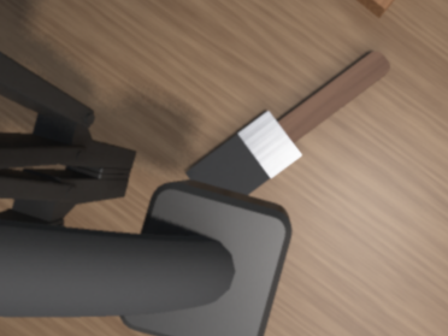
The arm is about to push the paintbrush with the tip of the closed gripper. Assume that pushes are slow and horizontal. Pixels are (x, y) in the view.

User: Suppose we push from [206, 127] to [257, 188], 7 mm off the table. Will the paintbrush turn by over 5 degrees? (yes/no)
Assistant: yes
